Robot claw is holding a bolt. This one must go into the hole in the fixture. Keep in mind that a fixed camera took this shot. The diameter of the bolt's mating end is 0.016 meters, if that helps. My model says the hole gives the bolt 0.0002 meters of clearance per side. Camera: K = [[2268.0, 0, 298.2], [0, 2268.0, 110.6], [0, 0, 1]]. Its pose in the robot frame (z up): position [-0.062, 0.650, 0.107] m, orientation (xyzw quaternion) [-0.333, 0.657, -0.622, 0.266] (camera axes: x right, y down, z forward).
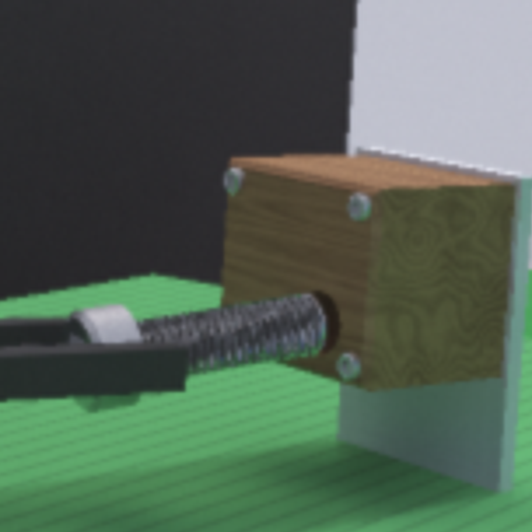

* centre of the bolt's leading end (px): (310, 323)
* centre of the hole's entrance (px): (319, 322)
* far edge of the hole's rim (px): (299, 324)
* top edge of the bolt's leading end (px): (306, 295)
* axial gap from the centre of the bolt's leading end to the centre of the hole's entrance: 5 mm
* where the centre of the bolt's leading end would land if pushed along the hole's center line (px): (325, 322)
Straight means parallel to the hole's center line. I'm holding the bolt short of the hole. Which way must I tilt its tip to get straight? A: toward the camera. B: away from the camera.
B
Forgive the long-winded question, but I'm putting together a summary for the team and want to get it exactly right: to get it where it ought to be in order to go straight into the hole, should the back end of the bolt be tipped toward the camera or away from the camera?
Toward
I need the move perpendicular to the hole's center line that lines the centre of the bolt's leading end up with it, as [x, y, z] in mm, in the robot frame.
[2.4, 0.0, -0.6]
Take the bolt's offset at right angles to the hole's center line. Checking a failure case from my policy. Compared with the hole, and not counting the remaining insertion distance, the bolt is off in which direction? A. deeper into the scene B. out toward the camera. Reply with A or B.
B
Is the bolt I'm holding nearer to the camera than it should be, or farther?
It's nearer than it should be.
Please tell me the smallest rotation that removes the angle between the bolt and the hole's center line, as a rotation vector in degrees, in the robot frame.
[6, 0, 9]
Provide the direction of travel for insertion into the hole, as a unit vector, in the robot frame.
[0.00, -1.00, 0.00]
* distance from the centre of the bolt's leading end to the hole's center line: 2 mm
